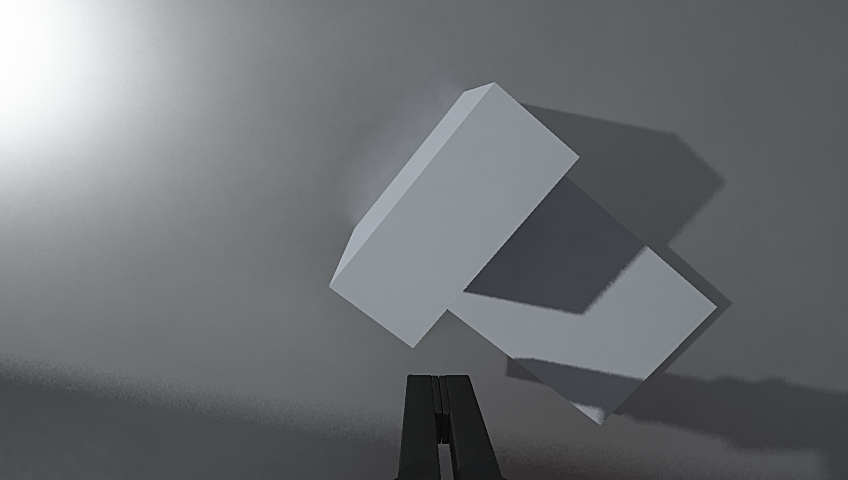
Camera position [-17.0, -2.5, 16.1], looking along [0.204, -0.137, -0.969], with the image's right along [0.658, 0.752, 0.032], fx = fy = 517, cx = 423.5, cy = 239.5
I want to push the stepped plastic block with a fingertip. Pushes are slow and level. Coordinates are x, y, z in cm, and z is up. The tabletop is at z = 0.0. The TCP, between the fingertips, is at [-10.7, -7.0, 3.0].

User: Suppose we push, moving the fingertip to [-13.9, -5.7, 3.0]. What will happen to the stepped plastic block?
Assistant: It slides, and turns clockwise by about 15° (seen from above).

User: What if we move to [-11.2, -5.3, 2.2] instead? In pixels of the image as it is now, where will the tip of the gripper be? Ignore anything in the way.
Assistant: [467, 329]

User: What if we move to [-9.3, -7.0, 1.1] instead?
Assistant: [462, 387]

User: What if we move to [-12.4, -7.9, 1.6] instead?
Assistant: [375, 347]

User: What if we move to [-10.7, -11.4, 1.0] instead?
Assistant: [333, 438]

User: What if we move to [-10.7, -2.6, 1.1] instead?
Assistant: [542, 271]
